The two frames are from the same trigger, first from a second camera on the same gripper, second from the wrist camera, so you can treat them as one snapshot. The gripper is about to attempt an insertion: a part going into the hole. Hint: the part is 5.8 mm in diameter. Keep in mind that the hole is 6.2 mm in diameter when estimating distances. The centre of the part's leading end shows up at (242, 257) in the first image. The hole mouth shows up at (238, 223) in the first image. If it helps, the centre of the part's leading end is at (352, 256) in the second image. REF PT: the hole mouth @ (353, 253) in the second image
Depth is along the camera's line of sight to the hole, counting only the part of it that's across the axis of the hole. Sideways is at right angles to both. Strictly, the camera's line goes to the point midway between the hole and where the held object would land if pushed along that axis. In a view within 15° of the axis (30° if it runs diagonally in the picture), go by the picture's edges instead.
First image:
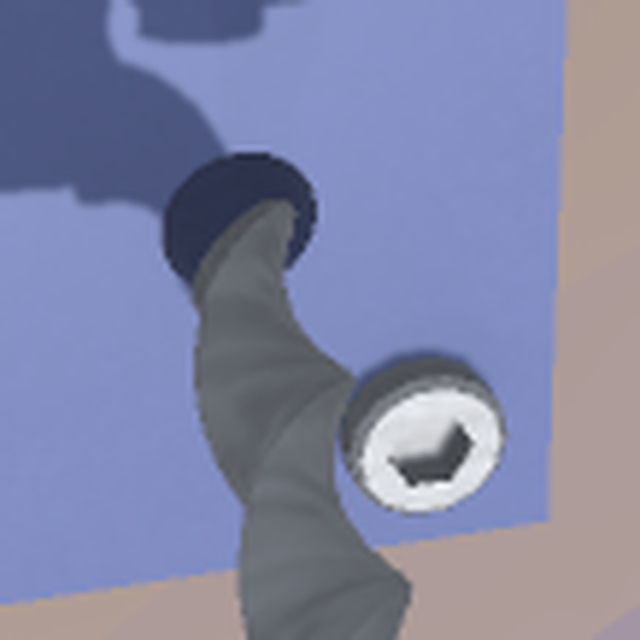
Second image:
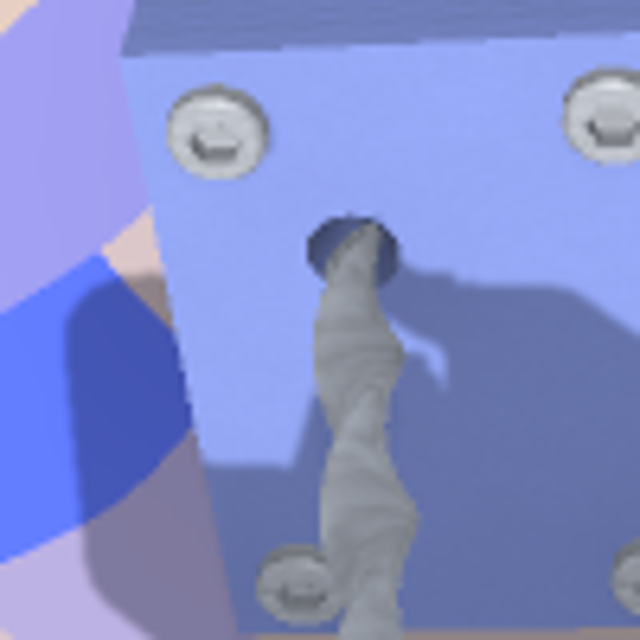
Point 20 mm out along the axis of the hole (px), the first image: (385, 485)
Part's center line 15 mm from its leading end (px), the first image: (289, 450)
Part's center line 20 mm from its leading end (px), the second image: (366, 468)
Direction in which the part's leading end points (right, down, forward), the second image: [-0.05, -0.58, 0.81]
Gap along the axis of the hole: 1.3 mm
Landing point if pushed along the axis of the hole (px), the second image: (355, 244)
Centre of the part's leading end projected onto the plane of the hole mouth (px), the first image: (233, 241)

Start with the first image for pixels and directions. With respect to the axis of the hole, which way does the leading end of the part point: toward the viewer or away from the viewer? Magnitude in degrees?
5° away

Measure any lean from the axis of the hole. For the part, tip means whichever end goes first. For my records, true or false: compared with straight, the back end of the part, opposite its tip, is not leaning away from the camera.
True

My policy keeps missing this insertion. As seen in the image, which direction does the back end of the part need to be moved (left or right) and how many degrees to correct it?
Right, 7 degrees

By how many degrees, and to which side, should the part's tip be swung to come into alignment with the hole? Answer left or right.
7 degrees, left
